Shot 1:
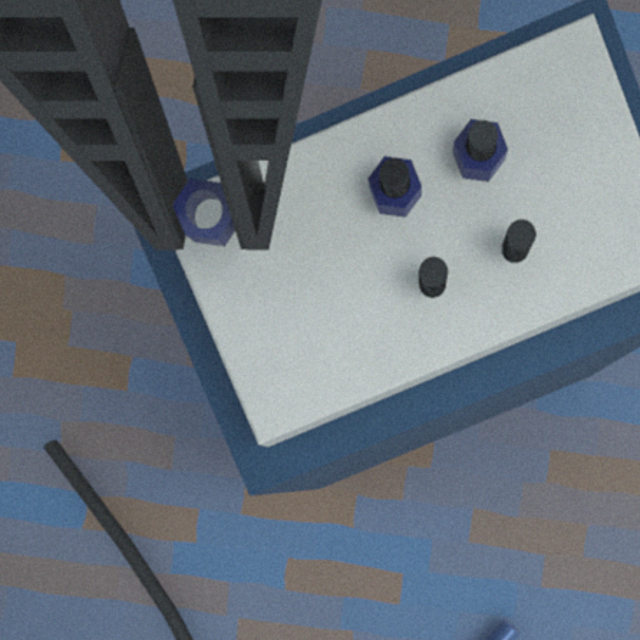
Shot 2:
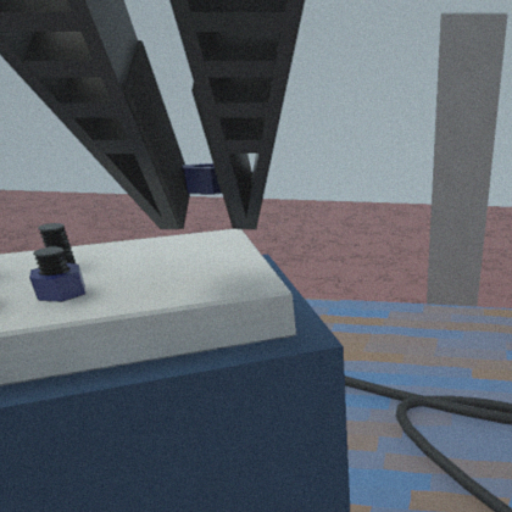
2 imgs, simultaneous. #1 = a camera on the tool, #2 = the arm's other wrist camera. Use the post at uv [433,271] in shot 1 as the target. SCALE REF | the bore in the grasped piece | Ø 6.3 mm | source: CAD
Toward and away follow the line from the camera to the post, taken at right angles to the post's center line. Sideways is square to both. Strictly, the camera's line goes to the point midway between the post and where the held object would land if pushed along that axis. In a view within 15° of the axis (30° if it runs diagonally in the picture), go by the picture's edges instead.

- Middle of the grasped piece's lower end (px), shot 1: (212, 217)
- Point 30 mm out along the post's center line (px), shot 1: (438, 211)
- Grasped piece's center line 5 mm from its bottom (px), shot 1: (204, 209)
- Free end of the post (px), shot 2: (51, 226)
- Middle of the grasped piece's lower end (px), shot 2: (209, 191)
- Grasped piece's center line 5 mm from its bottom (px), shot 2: (205, 166)
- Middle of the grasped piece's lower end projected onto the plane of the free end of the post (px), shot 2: (216, 234)
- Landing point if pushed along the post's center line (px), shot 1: (226, 235)
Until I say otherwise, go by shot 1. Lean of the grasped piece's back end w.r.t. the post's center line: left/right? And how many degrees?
2 degrees left
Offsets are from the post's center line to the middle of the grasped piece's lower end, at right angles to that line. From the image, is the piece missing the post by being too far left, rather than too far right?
Yes
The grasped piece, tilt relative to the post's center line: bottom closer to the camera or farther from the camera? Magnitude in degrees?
5 degrees farther
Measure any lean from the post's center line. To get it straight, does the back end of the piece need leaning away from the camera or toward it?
Away from the camera
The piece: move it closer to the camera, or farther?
Closer
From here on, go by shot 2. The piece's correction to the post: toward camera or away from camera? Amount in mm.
Away from camera, 21.8 mm.
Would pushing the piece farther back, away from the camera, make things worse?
No
